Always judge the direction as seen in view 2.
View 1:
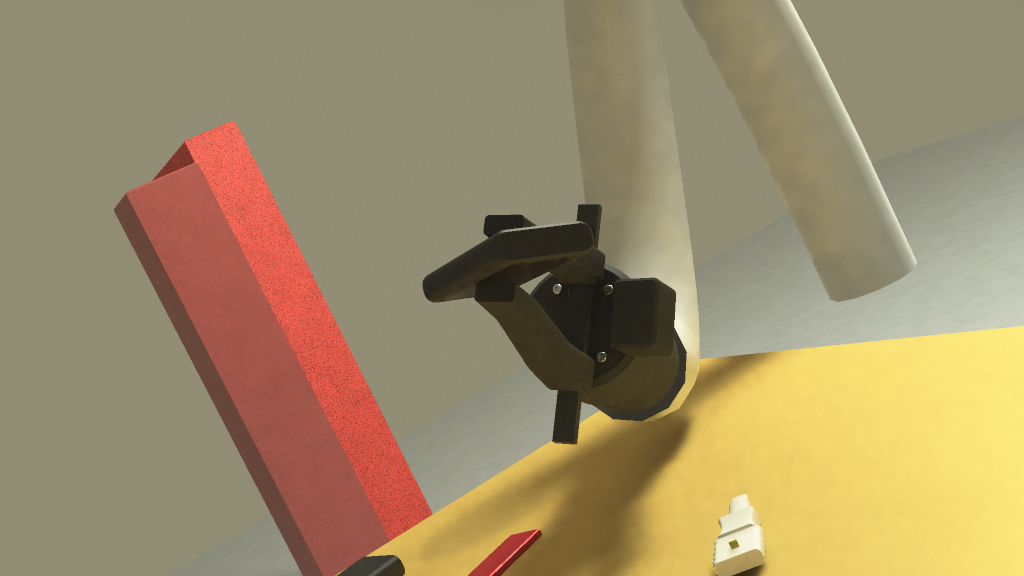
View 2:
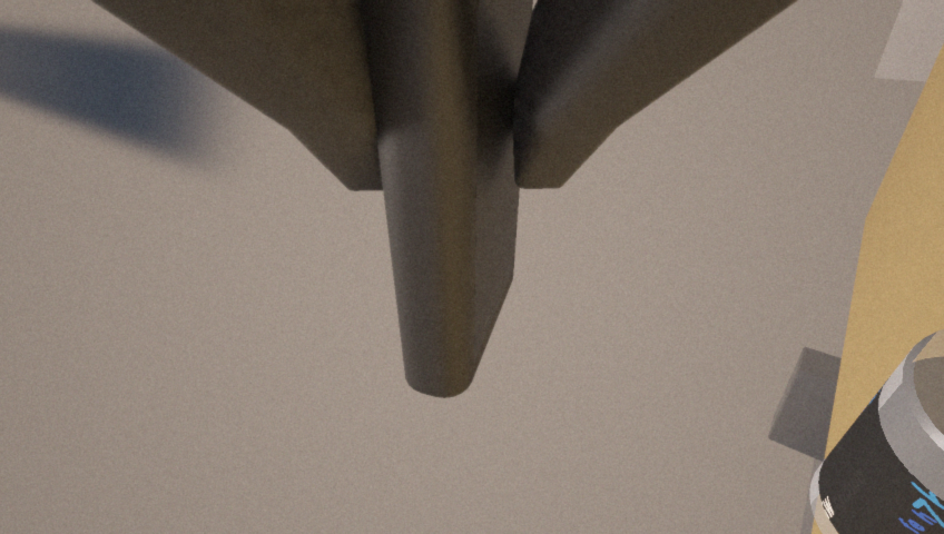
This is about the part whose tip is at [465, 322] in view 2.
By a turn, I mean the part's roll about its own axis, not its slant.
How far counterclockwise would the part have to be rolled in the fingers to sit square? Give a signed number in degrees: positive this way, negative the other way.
20
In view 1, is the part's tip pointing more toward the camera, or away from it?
toward
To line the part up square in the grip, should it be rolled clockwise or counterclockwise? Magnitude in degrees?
20° counterclockwise
